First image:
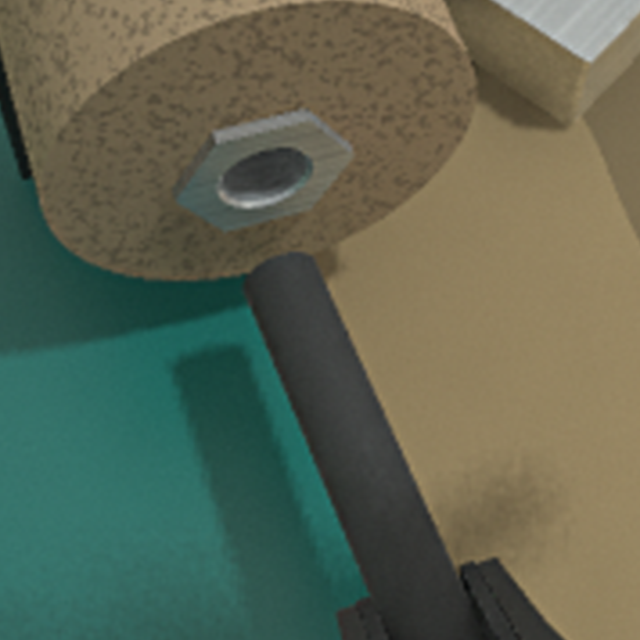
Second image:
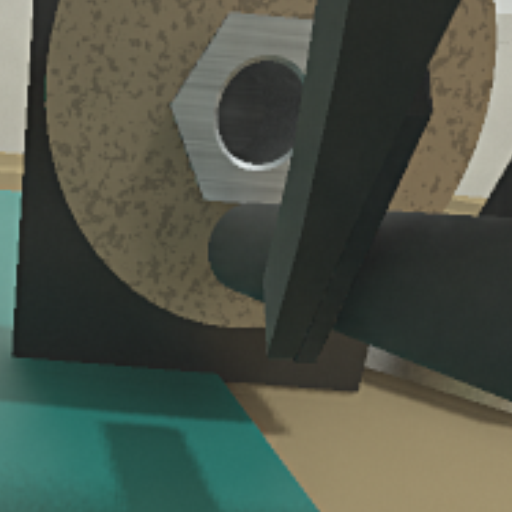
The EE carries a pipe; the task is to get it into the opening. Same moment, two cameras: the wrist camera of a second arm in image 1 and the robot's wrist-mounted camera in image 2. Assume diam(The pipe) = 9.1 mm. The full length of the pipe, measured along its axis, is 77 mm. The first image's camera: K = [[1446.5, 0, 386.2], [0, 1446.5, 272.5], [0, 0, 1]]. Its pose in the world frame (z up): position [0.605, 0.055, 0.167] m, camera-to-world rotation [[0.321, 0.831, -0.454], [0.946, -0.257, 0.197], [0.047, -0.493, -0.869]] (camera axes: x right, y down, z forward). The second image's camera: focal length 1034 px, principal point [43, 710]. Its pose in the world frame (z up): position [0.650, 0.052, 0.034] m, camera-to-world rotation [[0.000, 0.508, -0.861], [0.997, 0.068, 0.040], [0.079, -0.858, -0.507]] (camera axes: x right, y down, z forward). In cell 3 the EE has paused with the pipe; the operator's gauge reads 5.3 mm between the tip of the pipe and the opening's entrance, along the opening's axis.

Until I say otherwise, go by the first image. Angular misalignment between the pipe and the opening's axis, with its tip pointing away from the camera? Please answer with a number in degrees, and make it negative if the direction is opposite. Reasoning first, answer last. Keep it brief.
If it were straight, the pipe would be seen about 62° from end-on
It's seen about 58° from end-on
Its back end leans 62 - 58 = 4° closer to the camera, so its tip points farther from the camera
Final answer: 4

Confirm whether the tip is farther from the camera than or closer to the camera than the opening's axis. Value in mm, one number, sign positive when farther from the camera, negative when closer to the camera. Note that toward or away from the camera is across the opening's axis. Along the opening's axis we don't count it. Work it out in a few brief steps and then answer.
Tip at [279, 276], opening at [266, 178]
Gap along the axis ≈ 5.3 mm
Pushed straight in, it lands at [266, 239]
Its miss has a component of 57.7 px farther from the camera
Scale that way ≈ 4.57 px/mm
Offset = 57.7 / 4.57 = 12.6 mm
Final answer: 12.6

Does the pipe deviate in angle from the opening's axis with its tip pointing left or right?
Left
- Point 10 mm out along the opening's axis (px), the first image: [292, 254]
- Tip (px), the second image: [248, 248]
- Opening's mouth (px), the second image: [263, 114]
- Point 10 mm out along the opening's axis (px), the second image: [281, 115]
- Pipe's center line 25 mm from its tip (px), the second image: [314, 263]
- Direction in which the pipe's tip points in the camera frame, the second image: [-0.06, -0.45, 0.89]
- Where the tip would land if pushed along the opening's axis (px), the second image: [240, 242]
